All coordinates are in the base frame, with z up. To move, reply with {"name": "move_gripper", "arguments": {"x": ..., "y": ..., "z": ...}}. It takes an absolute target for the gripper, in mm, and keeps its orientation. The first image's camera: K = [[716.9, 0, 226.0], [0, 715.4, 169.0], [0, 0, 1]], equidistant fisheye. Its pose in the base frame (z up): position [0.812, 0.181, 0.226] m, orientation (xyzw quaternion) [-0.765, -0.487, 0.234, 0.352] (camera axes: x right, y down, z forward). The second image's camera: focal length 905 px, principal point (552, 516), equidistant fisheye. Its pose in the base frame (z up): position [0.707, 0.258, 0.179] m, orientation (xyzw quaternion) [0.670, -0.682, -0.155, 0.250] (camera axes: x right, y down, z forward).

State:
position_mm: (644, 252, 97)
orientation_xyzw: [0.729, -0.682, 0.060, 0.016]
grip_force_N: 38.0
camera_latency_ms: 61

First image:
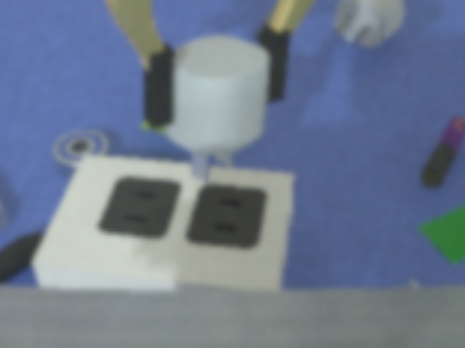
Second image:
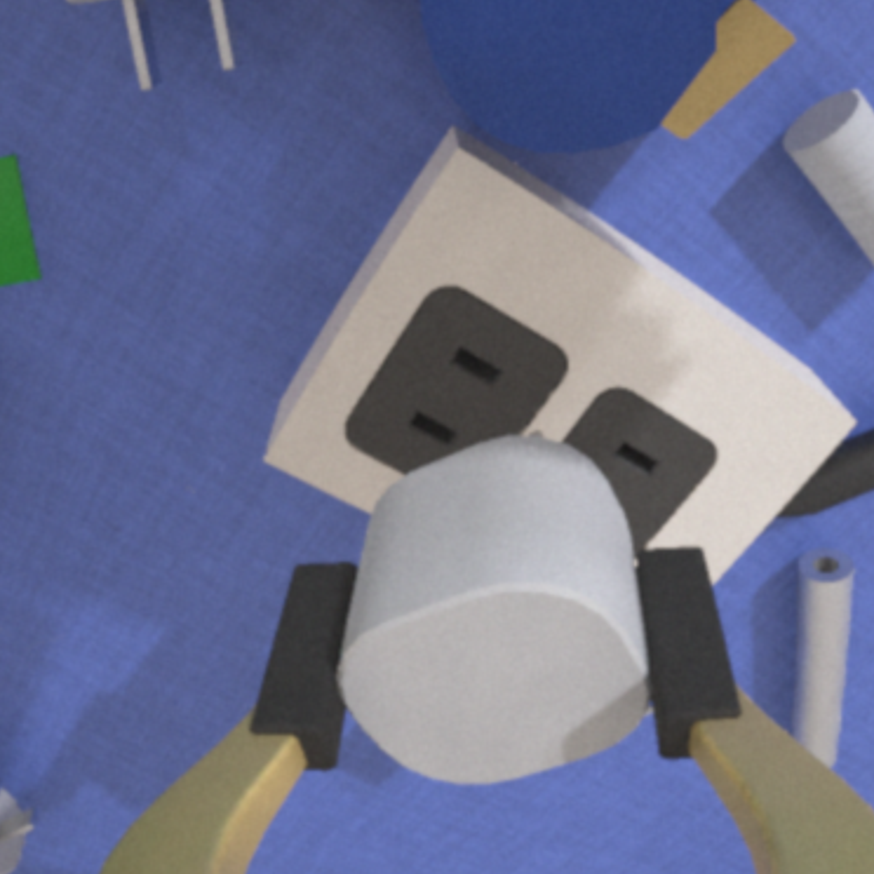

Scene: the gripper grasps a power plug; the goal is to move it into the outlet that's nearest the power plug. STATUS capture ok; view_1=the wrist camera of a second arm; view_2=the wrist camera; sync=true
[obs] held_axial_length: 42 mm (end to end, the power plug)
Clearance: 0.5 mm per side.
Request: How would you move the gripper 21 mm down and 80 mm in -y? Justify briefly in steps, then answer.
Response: Now at (644, 252, 97)
Move by (0, -80, -21)
x: 644 + 0 = 644
y: 252 - 80 = 172
z: 97 - 21 = 76
So: {"name": "move_gripper", "arguments": {"x": 644, "y": 172, "z": 76}}

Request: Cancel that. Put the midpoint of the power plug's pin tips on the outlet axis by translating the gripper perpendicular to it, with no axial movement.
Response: {"name": "move_gripper", "arguments": {"x": 643, "y": 257, "z": 97}}
